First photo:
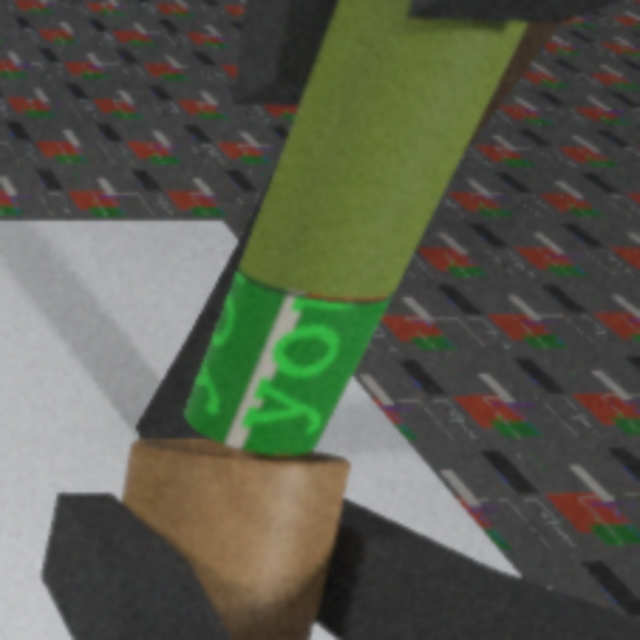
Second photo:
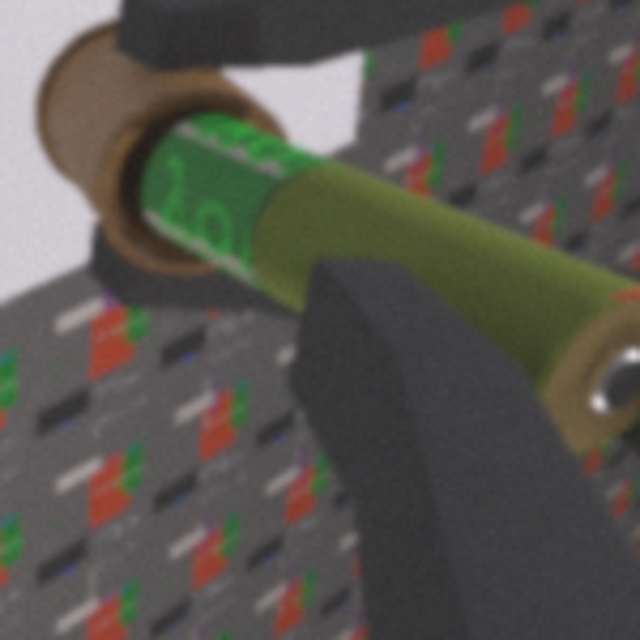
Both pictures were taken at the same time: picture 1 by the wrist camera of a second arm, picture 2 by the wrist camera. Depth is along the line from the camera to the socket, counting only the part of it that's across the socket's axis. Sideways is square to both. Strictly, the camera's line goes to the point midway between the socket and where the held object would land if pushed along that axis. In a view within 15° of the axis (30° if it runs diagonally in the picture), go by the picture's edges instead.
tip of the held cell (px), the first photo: (248, 428)
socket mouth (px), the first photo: (235, 449)
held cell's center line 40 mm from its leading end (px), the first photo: (421, 30)
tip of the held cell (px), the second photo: (195, 176)
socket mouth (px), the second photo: (195, 183)
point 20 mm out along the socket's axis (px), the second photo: (252, 246)
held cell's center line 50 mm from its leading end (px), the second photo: (608, 376)
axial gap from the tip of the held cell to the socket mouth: 2.5 mm
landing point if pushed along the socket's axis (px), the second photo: (189, 169)
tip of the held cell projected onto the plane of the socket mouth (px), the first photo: (244, 449)

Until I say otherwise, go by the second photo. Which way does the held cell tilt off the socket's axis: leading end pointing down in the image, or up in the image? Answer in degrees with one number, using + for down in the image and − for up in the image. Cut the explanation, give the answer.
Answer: -1

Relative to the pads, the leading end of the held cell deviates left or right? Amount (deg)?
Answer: left, 22 degrees

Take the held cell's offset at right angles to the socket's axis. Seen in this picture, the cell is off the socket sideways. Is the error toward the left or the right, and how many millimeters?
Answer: Toward the left, 0.8 mm

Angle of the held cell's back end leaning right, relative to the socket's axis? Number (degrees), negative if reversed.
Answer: 22

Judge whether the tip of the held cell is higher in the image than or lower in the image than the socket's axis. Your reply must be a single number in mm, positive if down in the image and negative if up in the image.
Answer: -1.6

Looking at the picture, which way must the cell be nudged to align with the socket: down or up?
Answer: Down

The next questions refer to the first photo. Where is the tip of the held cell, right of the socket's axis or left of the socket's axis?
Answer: right

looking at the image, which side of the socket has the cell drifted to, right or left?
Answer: right
